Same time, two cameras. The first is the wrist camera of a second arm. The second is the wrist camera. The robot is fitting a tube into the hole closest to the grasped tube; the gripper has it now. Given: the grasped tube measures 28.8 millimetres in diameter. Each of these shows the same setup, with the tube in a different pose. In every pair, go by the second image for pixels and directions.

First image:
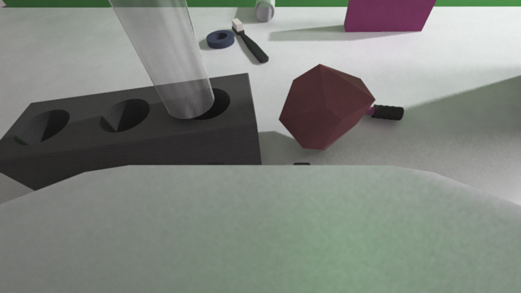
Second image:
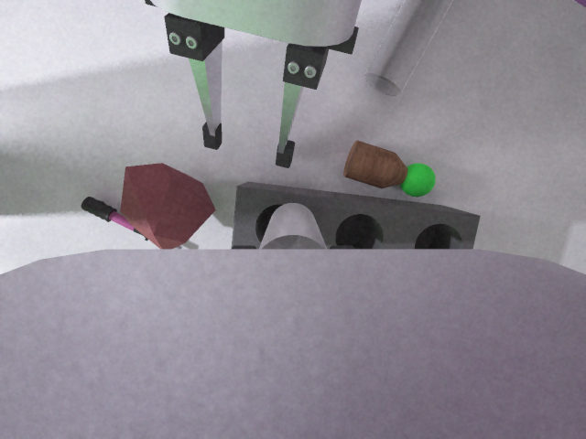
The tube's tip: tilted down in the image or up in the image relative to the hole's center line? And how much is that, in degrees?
0°
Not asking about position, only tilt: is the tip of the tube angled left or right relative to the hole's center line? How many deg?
0°
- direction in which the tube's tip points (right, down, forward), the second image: [0.00, -0.17, 0.98]
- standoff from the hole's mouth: 4.1 mm

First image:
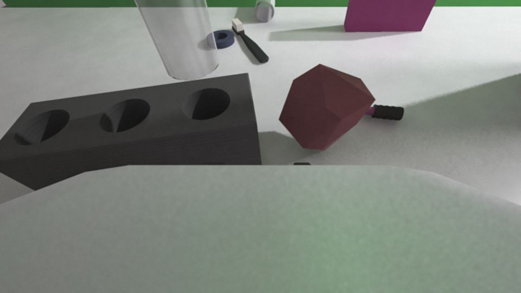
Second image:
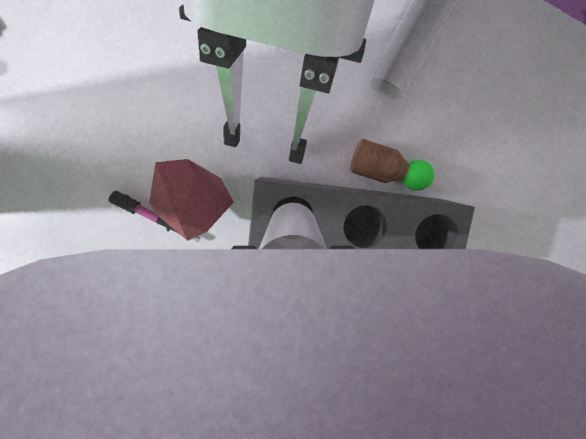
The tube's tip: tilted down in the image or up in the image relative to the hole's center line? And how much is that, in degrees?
0°
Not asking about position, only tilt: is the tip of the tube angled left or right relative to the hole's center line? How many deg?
0°
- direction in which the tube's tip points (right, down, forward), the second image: [0.00, -0.17, 0.98]
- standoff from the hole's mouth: 26.0 mm

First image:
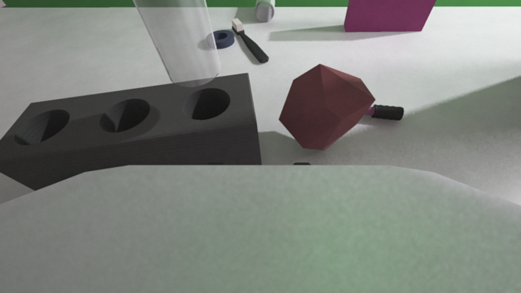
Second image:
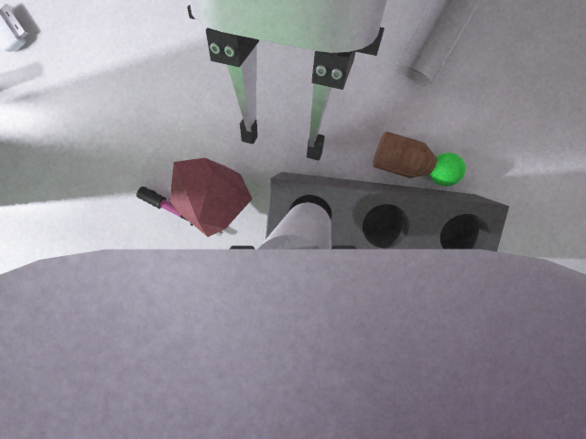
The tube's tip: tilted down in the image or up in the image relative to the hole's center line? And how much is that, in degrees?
down, 3°
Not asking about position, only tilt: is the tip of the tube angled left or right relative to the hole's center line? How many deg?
0°
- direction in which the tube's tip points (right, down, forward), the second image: [0.12, -0.18, 0.98]
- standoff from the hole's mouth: 22.3 mm

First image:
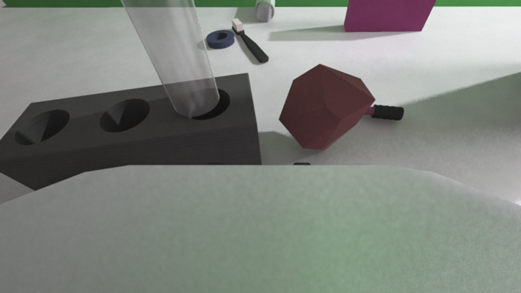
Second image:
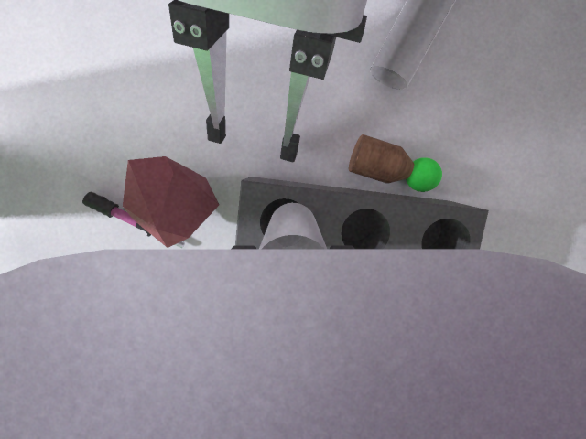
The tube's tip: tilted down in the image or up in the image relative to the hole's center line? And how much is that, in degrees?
0°
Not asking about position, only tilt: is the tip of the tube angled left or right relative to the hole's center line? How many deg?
0°
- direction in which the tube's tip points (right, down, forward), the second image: [0.00, -0.17, 0.98]
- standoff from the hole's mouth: 1.4 mm

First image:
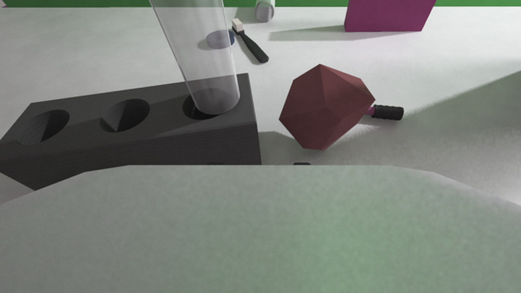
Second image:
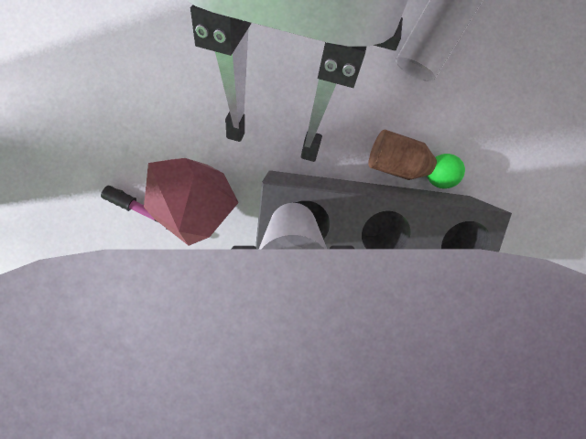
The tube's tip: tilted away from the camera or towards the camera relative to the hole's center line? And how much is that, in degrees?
away, 6°
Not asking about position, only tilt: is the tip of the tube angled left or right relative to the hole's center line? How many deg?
left, 1°
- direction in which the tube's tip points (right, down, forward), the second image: [0.00, -0.17, 0.98]
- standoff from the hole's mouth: 1.6 mm

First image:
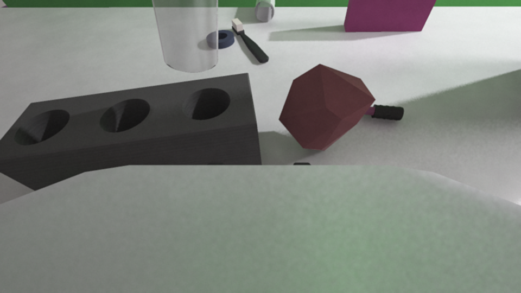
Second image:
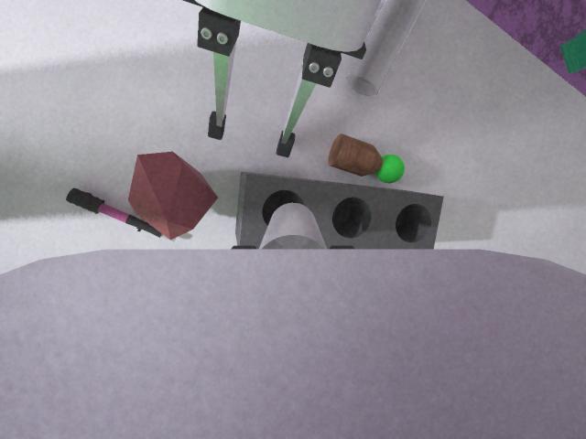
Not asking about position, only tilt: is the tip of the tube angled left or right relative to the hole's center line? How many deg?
right, 12°
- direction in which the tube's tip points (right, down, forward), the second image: [0.00, -0.17, 0.98]
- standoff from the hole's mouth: 27.4 mm
